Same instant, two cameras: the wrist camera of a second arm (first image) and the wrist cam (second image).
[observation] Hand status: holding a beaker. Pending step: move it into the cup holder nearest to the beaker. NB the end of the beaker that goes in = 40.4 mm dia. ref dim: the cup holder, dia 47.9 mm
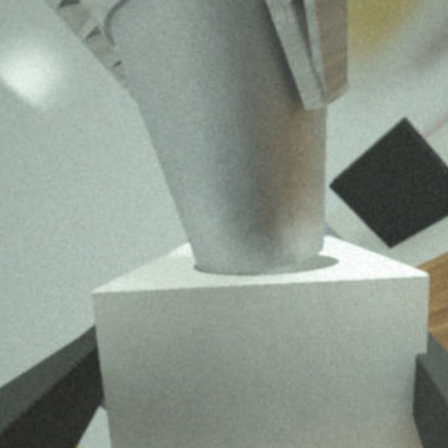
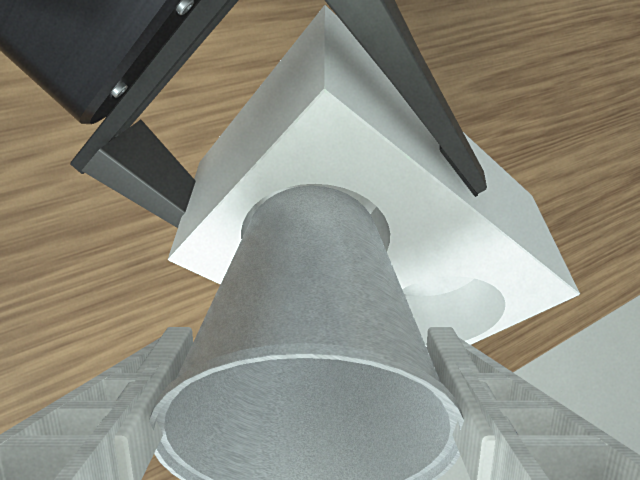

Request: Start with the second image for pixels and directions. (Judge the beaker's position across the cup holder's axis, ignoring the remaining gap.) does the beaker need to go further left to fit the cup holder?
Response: no
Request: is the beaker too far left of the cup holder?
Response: yes
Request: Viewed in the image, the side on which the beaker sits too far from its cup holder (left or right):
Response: Left
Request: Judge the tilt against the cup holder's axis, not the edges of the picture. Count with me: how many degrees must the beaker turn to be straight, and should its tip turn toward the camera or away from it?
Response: 8 degrees, toward the camera.
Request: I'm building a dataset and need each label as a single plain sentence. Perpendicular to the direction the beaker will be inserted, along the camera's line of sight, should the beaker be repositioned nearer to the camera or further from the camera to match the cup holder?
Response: It should be repositioned further from the camera.
